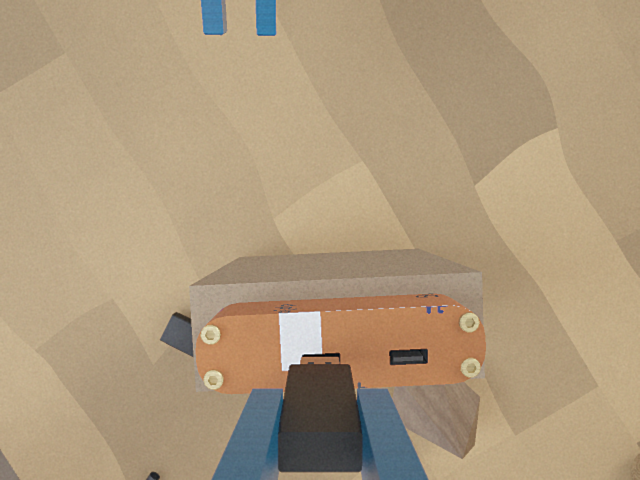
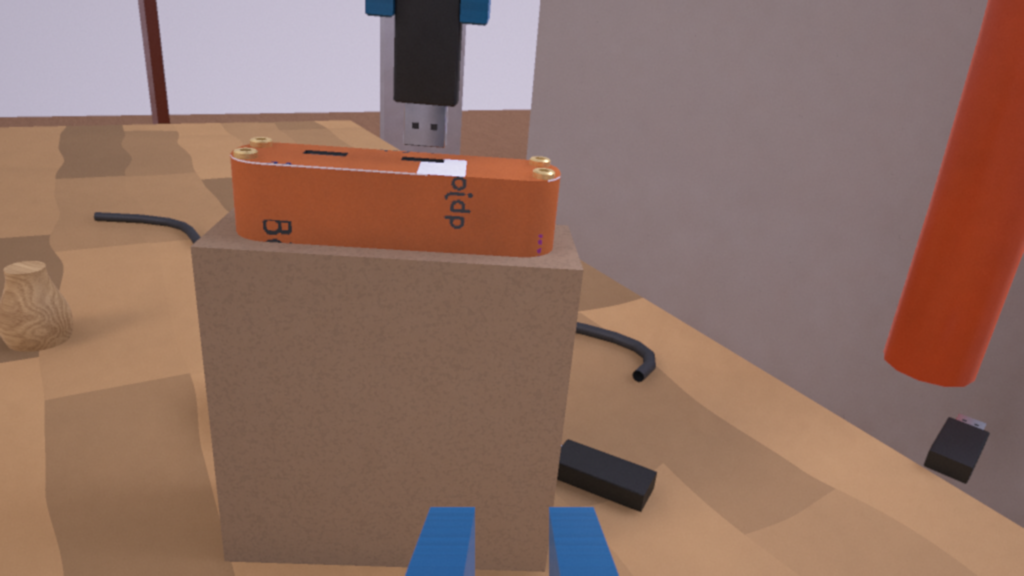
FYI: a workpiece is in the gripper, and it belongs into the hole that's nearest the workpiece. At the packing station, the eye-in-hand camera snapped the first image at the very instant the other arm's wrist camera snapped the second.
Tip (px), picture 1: [319, 363]
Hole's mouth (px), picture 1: [321, 361]
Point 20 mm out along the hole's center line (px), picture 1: [321, 383]
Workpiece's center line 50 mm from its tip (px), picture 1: [320, 447]
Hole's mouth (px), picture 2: [423, 159]
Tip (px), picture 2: [425, 145]
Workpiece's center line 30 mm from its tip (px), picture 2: [428, 36]
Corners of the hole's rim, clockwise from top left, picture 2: [402, 156], [444, 159], [443, 163], [400, 160]
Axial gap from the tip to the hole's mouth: 4.5 mm
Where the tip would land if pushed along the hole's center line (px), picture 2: [424, 160]
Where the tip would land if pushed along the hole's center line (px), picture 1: [319, 359]

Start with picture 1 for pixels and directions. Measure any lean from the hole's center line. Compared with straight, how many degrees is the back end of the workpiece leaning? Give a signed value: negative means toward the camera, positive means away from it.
+2°

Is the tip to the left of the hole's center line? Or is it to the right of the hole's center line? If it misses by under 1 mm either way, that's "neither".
neither
